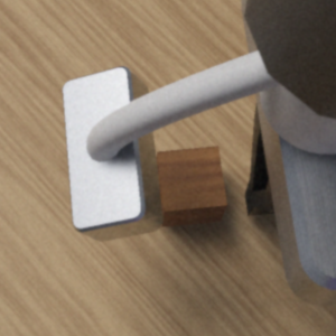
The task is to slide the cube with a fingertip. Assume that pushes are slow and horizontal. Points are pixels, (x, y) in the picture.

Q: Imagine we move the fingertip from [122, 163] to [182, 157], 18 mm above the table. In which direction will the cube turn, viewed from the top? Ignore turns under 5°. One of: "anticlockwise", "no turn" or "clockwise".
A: clockwise
